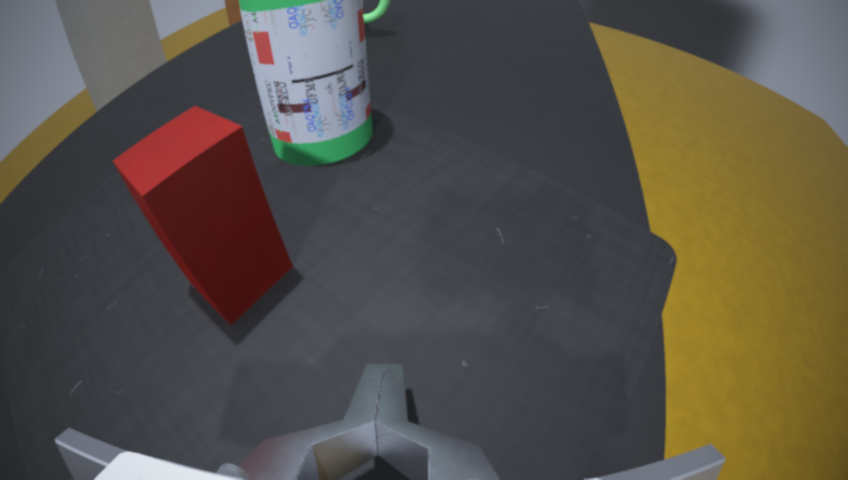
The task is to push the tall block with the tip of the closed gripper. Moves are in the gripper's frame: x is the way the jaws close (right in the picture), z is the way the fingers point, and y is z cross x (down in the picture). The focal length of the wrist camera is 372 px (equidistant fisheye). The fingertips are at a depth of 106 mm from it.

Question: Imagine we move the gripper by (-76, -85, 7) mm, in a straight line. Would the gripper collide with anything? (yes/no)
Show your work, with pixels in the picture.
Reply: Path of the gripper's tip: (385, 380) to (164, 116)
Height above the table: 12 mm to 72 mm
After 70 mm, a finger hits the tall block at (216, 193).
Answer: yes

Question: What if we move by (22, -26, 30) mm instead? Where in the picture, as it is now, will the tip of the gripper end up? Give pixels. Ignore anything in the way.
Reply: (451, 274)
